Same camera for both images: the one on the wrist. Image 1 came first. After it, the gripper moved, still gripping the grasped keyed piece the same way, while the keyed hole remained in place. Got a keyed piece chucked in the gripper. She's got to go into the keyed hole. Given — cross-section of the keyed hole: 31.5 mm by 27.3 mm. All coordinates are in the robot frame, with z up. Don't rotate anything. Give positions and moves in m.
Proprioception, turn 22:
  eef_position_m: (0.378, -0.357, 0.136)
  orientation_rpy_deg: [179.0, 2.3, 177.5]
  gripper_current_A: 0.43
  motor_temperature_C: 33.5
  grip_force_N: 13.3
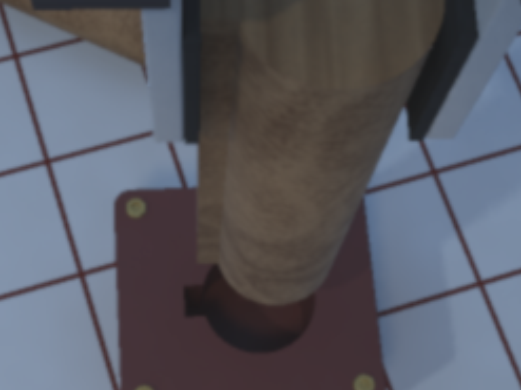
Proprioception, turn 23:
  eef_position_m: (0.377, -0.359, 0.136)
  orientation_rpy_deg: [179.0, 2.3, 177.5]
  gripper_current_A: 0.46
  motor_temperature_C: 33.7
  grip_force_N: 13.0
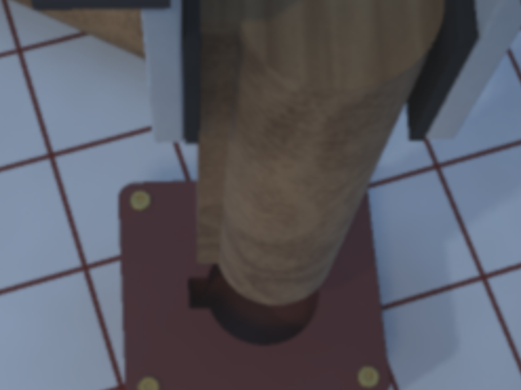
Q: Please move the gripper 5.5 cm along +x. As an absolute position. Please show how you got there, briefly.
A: Now at (0.377, -0.359, 0.136)
Move by (0.055, 0.000, 0.000)
x: 0.377 + 0.055 = 0.432
y: -0.359 + 0.000 = -0.359
z: 0.136 + 0.000 = 0.136
Answer: (0.432, -0.359, 0.136)

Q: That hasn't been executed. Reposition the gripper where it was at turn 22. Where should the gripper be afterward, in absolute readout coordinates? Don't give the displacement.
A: (0.378, -0.357, 0.136)

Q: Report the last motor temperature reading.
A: 33.7 C
